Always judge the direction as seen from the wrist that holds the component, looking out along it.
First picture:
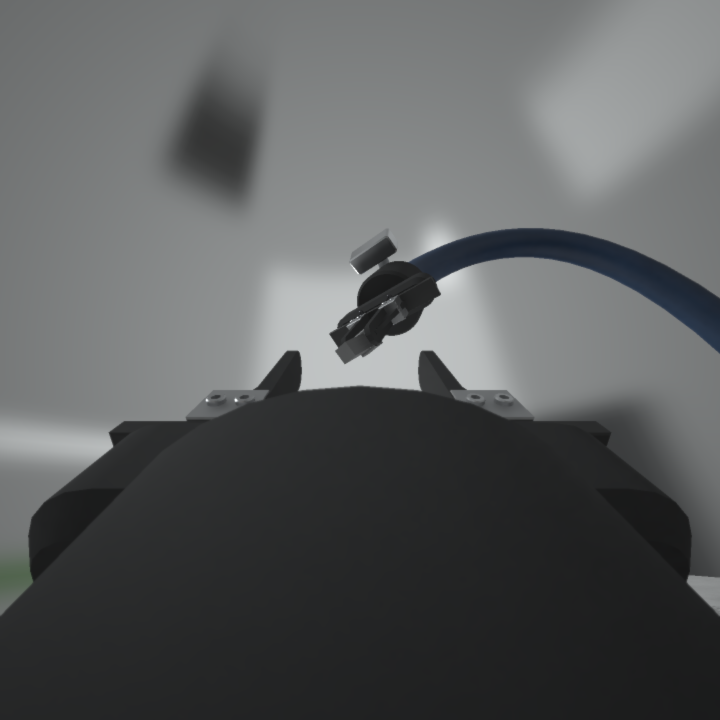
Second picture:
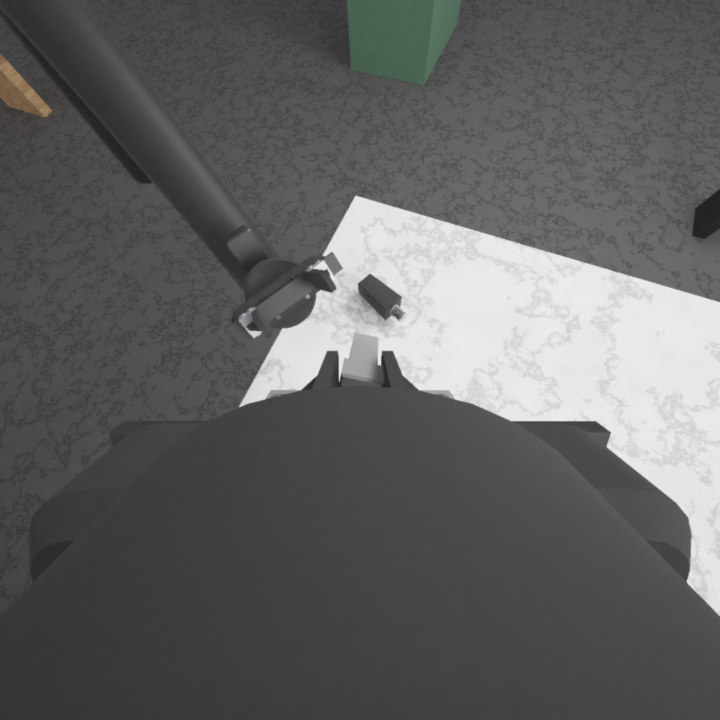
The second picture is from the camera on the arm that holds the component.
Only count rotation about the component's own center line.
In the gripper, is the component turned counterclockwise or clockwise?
clockwise
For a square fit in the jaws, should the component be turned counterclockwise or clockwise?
counterclockwise
